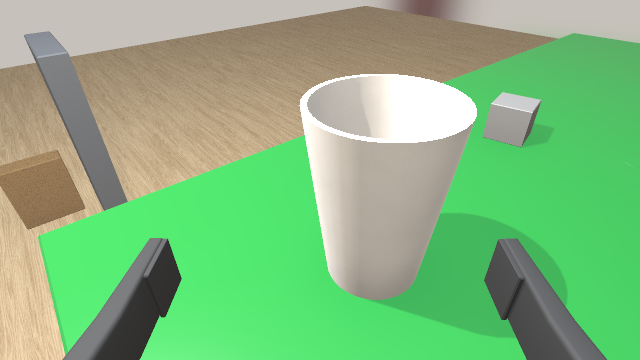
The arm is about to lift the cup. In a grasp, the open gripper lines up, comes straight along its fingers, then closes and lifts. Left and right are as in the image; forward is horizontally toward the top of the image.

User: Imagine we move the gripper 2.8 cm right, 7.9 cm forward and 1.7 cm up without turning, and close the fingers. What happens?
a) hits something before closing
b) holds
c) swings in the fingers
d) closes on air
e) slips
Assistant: b

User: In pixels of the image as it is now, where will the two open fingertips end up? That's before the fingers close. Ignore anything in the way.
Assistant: [286, 102] and [495, 100]
